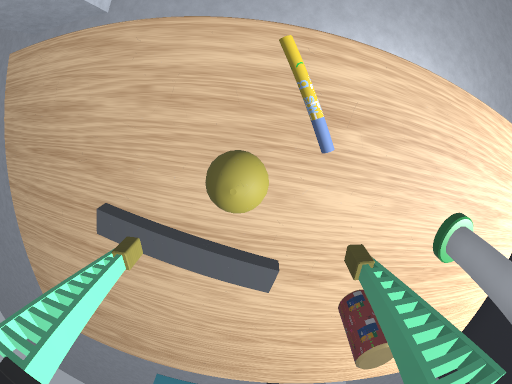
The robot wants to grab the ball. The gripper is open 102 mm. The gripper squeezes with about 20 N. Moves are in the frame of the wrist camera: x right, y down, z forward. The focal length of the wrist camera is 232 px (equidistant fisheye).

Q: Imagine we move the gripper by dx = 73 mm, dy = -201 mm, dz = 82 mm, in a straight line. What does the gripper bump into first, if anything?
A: Nothing
